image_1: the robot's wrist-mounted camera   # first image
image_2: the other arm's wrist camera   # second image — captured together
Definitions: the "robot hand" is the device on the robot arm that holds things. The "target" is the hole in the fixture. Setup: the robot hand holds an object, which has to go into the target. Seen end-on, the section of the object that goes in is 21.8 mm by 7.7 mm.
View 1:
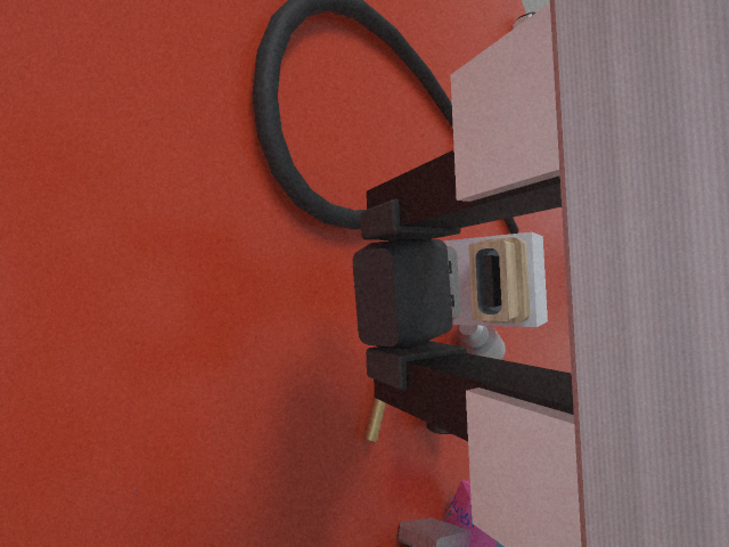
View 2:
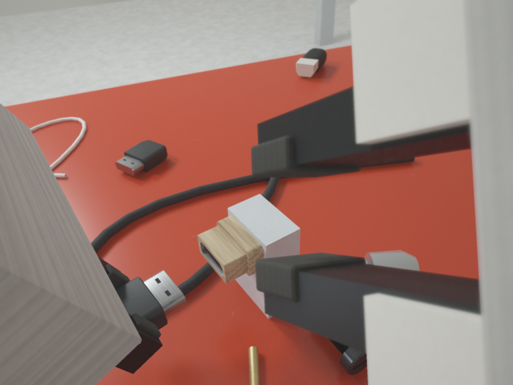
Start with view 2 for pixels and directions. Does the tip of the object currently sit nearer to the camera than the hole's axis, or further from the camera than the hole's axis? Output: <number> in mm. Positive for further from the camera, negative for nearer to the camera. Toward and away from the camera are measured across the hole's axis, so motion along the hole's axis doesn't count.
4.4
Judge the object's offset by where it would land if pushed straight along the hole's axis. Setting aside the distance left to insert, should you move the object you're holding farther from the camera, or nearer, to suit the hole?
Nearer
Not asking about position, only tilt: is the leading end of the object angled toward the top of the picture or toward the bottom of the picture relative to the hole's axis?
Up
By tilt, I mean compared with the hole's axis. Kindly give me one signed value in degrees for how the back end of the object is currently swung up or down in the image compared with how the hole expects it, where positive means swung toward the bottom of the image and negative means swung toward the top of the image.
+5.1°
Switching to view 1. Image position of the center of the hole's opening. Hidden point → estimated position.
(488, 281)
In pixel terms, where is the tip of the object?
(447, 282)
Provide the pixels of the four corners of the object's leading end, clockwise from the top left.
(433, 247), (456, 245), (462, 319), (438, 318)
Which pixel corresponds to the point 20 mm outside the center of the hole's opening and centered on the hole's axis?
(466, 282)
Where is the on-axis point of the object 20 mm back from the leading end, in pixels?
(413, 289)
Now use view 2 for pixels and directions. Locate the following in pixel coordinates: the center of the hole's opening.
(211, 258)
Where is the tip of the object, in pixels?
(174, 286)
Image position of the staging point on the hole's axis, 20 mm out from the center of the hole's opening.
(173, 277)
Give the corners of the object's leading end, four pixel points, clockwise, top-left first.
(161, 267), (184, 294), (188, 305), (165, 277)
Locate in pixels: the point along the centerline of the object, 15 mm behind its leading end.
(146, 303)
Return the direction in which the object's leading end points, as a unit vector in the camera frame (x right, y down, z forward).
[0.78, -0.44, 0.44]
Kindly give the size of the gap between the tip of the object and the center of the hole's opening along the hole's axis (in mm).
20.4
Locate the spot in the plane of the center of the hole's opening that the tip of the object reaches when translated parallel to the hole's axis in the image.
(212, 267)
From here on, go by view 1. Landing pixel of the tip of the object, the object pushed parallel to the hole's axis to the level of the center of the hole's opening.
(471, 281)
